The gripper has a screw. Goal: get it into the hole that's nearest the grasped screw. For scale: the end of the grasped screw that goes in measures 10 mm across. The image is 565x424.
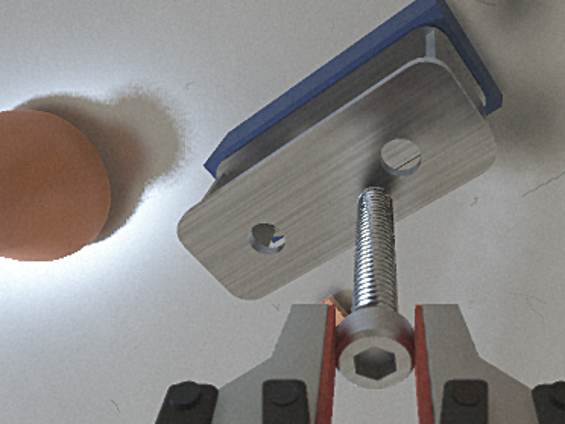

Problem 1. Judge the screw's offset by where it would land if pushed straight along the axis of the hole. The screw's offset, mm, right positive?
-5.3 mm

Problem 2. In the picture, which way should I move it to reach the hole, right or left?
right

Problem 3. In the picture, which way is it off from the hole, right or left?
left

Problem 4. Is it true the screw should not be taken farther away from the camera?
Yes

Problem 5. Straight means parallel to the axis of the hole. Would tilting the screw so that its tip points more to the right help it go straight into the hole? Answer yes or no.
yes

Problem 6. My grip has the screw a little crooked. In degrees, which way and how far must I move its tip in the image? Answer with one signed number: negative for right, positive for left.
-5°

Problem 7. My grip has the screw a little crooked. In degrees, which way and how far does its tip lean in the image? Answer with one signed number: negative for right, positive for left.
5°
